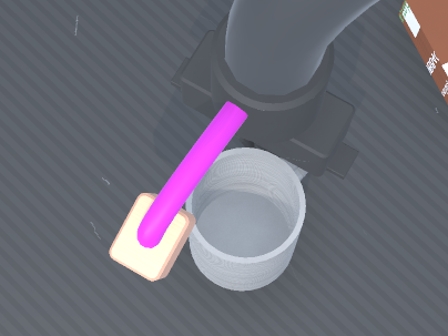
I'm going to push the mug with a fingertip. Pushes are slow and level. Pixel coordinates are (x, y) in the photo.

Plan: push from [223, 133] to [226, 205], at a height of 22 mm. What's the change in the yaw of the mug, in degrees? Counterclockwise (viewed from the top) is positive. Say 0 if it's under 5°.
18
